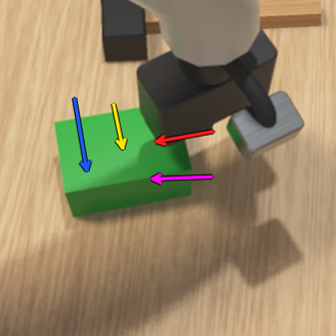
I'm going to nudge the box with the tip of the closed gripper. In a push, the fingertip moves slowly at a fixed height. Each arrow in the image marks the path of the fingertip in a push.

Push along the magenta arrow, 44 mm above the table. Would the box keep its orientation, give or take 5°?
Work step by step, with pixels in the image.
The push goes from (211, 176) to (152, 178).
In the image, it goes mostly left.
The center of mass is at (124, 159). Projected to the push's height, it's at (123, 152).
The push's line passes below the center of mass.
Pushing left, below the center of mass, turns it clockwise.
Answer: No
